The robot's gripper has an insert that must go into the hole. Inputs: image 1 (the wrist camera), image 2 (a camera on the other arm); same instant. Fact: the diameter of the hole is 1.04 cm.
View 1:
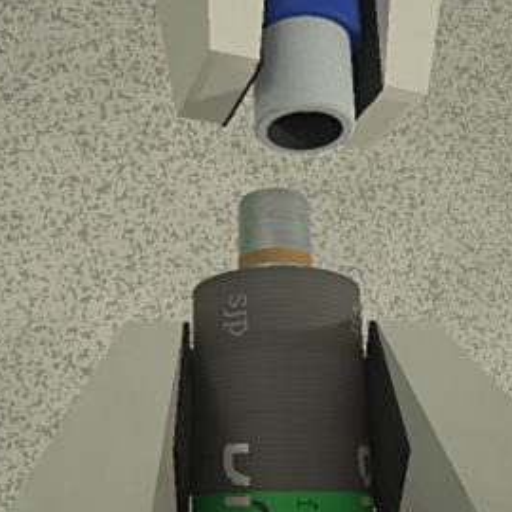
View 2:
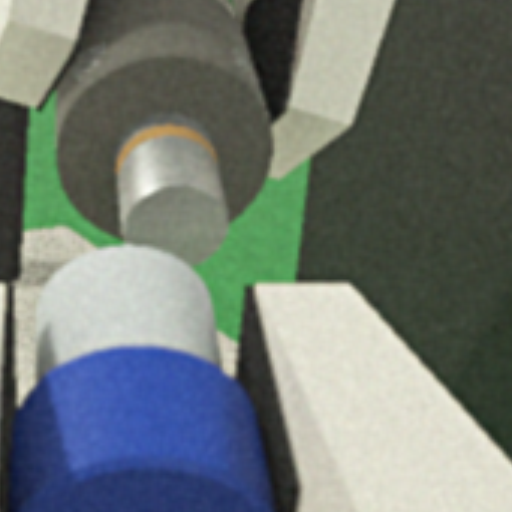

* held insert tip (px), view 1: (273, 202)
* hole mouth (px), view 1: (304, 131)
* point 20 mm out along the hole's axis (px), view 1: (310, 271)
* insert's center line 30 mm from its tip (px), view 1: (279, 442)
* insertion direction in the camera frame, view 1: [-0.01, -0.95, 0.31]
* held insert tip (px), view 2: (175, 228)
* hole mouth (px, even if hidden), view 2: (123, 315)
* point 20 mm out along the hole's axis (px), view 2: (113, 180)
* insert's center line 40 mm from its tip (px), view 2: (145, 31)
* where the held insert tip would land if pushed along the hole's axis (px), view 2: (188, 310)
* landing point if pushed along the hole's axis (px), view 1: (271, 123)

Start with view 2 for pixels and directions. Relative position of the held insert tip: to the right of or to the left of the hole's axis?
right

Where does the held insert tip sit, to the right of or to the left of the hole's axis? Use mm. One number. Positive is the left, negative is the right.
-4.9

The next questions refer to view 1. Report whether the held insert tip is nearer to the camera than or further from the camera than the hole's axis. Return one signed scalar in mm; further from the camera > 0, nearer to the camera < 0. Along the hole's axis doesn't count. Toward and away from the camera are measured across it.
-2.4

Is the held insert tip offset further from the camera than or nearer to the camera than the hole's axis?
nearer
